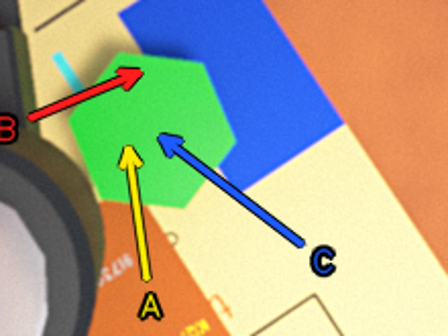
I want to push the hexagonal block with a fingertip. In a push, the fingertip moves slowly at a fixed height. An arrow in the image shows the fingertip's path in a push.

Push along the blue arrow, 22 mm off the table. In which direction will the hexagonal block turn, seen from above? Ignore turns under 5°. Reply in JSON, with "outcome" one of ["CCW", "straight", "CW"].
{"outcome": "straight"}
